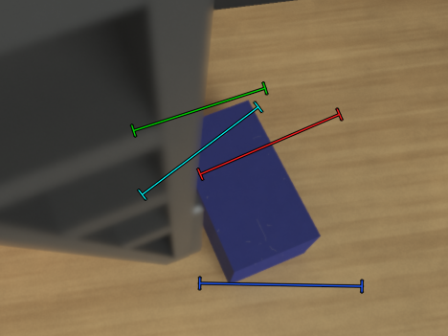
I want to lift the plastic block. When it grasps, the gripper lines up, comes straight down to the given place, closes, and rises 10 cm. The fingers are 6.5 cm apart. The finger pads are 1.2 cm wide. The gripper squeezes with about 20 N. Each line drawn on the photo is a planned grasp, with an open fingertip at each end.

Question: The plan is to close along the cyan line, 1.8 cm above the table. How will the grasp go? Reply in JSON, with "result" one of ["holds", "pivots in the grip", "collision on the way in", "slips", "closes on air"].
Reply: {"result": "holds"}
